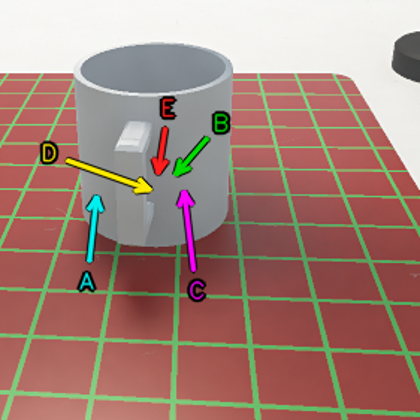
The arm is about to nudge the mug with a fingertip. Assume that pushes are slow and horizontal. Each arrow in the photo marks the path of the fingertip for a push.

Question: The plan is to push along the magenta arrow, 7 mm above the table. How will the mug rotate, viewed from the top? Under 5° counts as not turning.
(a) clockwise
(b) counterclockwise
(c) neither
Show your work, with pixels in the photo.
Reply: The push goes from [193, 269] to [184, 192].
In the photo, it goes mostly up.
The center of mass is at [152, 155]. Projected to the push's height, it's at [152, 199].
The push's line passes right of the center of mass.
Pushing up, right of the center of mass, turns it counterclockwise.
Answer: b
